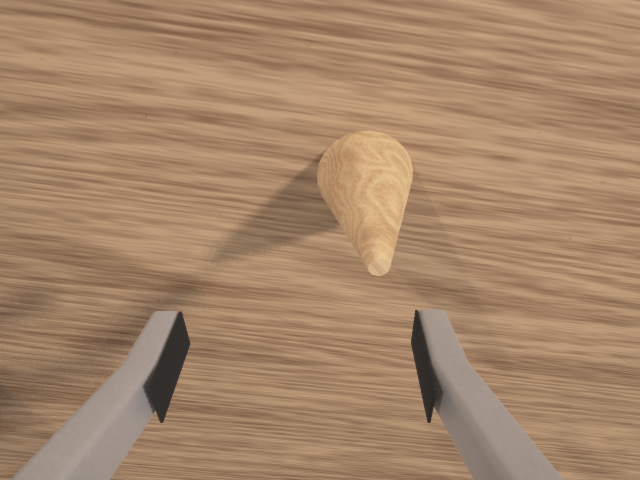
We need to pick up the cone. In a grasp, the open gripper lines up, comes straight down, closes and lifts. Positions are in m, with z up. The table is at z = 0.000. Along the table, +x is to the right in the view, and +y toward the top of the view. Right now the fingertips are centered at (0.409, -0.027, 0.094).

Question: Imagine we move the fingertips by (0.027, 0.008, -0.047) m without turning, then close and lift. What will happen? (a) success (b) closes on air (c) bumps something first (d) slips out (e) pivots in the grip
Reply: a

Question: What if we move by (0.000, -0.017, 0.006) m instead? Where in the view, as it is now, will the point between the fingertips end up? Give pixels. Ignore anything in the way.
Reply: (299, 379)

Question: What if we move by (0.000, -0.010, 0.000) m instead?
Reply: (299, 350)
